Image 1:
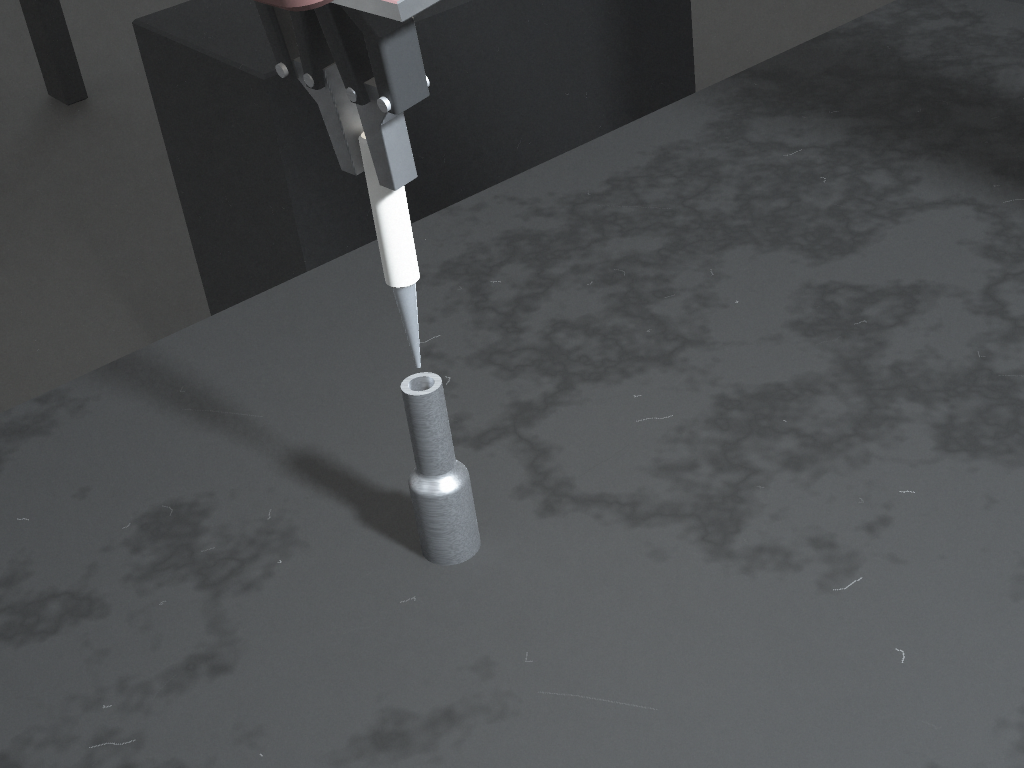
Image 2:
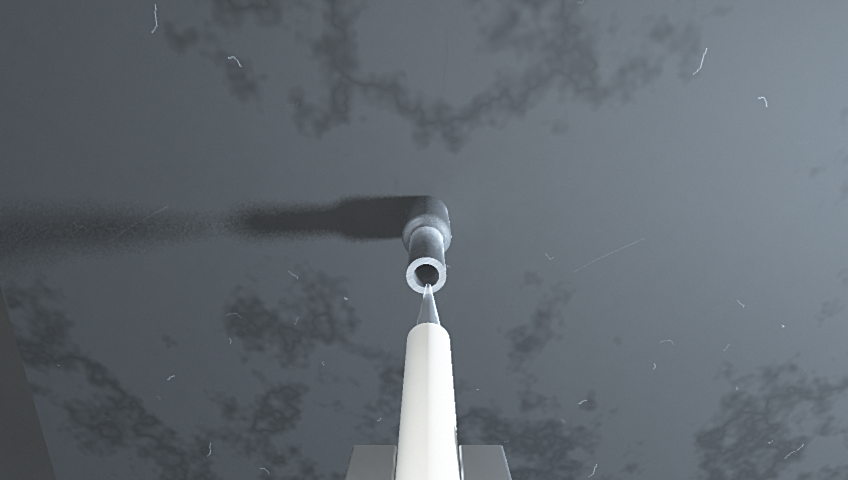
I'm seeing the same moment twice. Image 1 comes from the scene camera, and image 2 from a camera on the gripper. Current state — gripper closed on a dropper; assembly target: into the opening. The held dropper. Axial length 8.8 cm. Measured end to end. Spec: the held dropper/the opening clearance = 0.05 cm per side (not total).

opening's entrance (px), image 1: [421, 383]
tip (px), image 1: [418, 366]
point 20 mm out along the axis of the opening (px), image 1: [412, 335]
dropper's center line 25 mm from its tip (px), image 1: [407, 304]
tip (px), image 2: [428, 285]
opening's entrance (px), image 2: [426, 275]
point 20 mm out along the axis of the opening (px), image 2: [426, 301]
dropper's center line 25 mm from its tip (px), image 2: [428, 322]
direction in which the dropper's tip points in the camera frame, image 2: [0.00, -0.34, 0.94]
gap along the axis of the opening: 7.5 mm
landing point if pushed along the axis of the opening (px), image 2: [428, 276]
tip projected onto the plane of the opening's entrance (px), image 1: [421, 384]

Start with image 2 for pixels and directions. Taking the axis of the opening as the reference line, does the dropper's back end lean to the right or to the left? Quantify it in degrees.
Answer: 0°

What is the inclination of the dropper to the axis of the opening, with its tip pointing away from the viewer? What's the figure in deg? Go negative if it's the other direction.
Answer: 0

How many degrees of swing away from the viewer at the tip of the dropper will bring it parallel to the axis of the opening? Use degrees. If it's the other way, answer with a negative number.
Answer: 0
